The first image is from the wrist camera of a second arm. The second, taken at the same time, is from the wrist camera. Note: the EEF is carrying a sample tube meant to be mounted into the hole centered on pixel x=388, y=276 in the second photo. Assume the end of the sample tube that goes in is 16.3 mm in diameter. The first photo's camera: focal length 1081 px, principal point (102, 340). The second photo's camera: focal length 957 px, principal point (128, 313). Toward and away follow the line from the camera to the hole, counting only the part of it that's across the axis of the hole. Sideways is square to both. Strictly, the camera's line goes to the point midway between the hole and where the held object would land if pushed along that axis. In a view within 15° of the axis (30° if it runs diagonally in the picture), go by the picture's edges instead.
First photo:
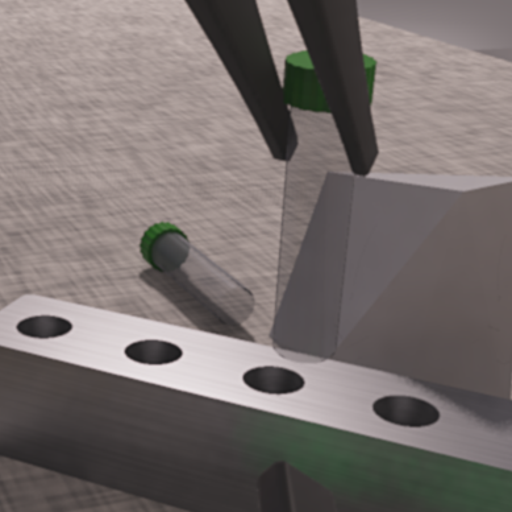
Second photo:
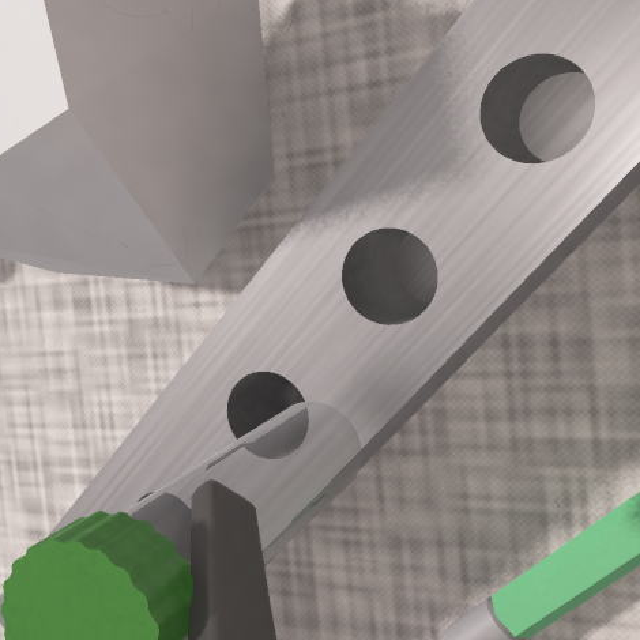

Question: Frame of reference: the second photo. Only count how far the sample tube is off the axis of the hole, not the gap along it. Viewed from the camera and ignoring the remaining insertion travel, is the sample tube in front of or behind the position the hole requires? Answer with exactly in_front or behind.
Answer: behind
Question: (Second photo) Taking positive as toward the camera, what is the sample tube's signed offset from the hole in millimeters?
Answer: -19 mm
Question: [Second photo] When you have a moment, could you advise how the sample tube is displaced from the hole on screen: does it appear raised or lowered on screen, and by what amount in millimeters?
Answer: Lowered, 21 mm
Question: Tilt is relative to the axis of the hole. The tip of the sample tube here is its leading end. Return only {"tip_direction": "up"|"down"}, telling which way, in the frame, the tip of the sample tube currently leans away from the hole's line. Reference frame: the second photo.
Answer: {"tip_direction": "up"}
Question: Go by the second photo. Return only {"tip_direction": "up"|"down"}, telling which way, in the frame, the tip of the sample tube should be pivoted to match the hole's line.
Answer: {"tip_direction": "down"}
